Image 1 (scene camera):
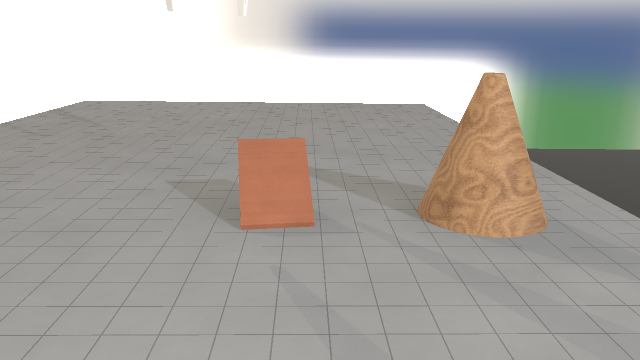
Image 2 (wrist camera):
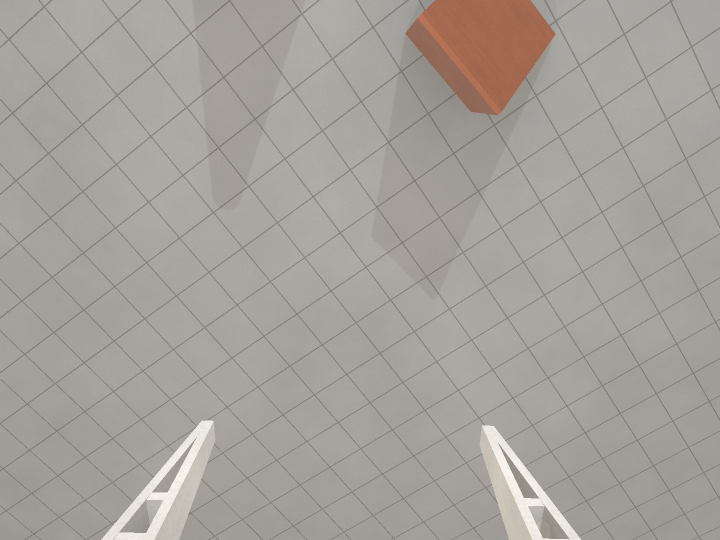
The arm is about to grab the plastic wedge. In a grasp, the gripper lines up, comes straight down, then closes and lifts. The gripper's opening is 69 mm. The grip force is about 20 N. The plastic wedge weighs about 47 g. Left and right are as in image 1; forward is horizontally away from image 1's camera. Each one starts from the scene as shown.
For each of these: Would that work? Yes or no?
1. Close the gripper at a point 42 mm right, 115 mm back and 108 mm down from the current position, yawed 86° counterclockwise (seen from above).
No
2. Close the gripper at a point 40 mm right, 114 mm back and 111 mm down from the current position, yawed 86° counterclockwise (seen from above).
No
